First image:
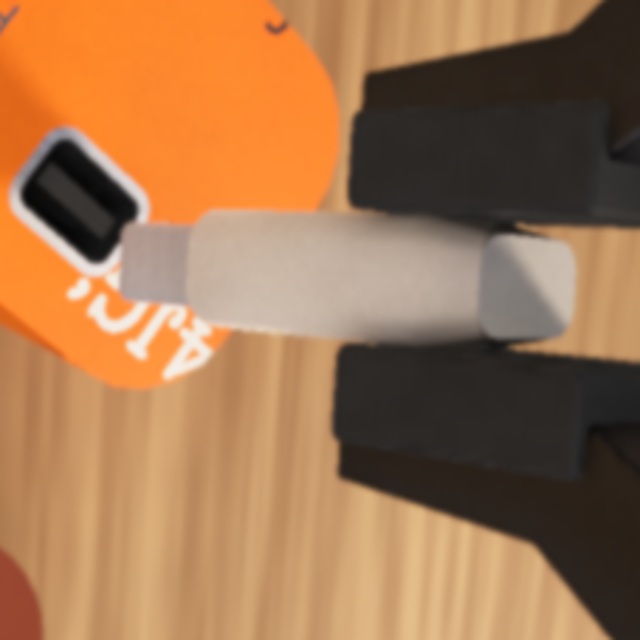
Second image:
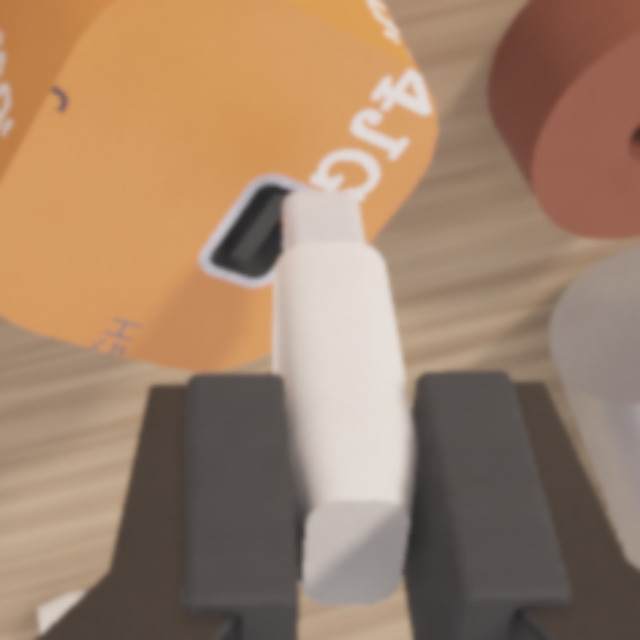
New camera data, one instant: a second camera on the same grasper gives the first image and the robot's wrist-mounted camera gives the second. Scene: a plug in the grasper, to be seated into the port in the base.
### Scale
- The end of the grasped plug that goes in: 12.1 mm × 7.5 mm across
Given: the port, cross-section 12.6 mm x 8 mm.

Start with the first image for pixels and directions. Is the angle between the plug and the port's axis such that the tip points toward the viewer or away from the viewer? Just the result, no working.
toward

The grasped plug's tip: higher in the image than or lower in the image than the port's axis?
lower

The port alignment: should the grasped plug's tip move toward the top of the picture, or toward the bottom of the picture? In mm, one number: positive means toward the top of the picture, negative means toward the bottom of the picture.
+2

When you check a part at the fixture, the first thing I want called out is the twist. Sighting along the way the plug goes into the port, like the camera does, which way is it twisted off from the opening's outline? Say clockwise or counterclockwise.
counterclockwise

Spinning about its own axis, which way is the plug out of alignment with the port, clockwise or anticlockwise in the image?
It's out anticlockwise.

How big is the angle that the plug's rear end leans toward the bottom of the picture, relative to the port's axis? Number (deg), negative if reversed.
-12

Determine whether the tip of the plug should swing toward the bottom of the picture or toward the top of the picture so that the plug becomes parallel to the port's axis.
up

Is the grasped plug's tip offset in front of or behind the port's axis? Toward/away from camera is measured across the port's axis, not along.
behind

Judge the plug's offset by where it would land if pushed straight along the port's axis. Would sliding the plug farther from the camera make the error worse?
Yes
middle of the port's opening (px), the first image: [81, 202]
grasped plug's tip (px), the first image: [167, 264]
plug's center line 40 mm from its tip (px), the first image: [508, 286]
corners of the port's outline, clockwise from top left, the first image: [62, 130], [145, 208], [98, 272], [12, 197]
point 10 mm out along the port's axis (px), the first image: [135, 224]
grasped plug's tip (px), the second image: [318, 241]
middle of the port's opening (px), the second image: [263, 233]
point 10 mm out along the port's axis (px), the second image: [283, 295]
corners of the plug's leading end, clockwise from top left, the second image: [283, 190], [359, 190], [350, 289], [280, 289]
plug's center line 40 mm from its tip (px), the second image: [352, 536]
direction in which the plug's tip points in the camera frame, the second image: [-0.05, -0.69, 0.72]
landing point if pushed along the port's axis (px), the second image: [298, 189]
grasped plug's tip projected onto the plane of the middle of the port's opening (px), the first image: [121, 245]

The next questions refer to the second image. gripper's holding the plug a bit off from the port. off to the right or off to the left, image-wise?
to the right
